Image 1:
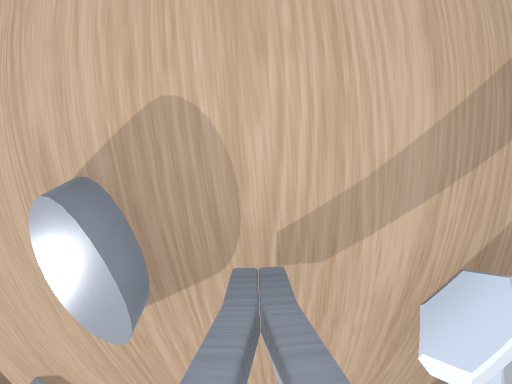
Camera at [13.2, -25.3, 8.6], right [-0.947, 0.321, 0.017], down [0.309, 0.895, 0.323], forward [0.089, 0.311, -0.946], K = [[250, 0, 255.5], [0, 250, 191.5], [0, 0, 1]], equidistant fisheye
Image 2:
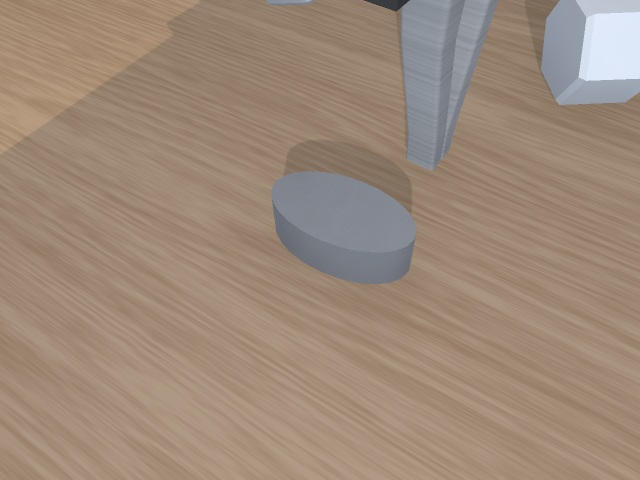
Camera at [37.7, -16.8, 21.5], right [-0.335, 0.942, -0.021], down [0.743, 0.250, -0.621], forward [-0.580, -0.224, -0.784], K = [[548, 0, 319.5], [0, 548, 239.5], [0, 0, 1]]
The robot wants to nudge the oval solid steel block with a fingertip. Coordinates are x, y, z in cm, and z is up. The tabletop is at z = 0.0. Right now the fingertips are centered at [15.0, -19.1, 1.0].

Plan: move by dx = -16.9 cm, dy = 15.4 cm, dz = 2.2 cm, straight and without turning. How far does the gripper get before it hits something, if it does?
About 8.2 cm
